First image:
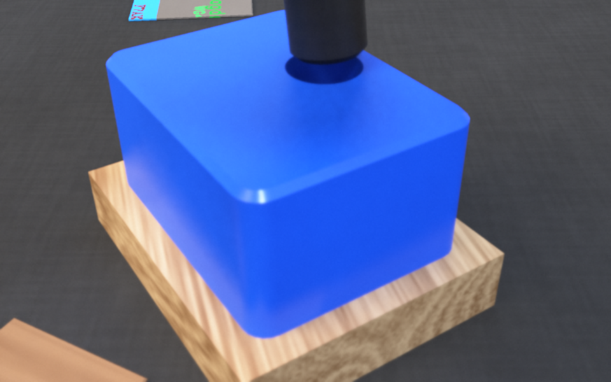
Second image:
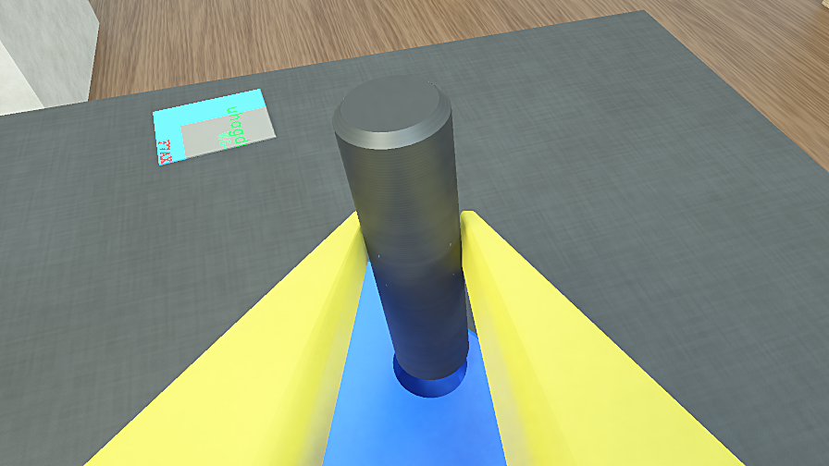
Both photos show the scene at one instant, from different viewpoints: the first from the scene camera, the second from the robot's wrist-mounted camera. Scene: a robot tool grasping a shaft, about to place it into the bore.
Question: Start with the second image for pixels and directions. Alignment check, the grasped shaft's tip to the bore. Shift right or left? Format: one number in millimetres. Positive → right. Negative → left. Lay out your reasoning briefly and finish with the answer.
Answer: Tip at [432, 349], bore at [430, 362]
Gap along the axis ≈ 2.9 mm
Pushed straight in, it lands at [432, 353]
Its miss has a component of 1.7 px right
Scale that way ≈ 3.34 px/mm
Offset = 1.7 / 3.34 = 0.5 mm
=> -0.5
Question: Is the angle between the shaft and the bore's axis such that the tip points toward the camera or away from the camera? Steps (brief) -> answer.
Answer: Tip at [432, 349]
50 mm back along its center line: [412, 236]
If it were straight, that would be at [438, 246]
The difference has a component of 9.1 px away from the camera
At about 3.45 px/mm, that's 9.1 / 3.45 = 2.6 mm
Its rear end leans asin(2.6 / 50) = 3° that way, so its tip points toward the camera
=> toward
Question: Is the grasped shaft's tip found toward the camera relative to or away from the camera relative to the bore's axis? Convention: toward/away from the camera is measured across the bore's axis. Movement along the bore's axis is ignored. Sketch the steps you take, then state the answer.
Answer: The second image: tip at [432, 349], bore at [430, 362]
The first image: tip at [329, 53], bore at [324, 66]
Let g be the gap along the axis, d the offset away from the second image's camera, and s the offset to the right in the second image
s ≈ 0.5 mm
In the second image it looks 3.7 mm out along the axis: 0.43 g + 0.9 d = 3.7
In the first image it looks 3.7 mm out along the axis: 0.9 g + 0.41 d - 0.14 s = 3.7
Solving: g = 3.0 mm, d = 2.7 mm
=> away
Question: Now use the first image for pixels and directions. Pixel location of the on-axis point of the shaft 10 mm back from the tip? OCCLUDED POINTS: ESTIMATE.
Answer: [325, 18]
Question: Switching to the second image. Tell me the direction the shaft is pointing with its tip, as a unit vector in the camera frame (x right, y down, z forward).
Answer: [0.11, 0.68, 0.73]
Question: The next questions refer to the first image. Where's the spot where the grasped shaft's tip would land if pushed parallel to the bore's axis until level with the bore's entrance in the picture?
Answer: [328, 62]
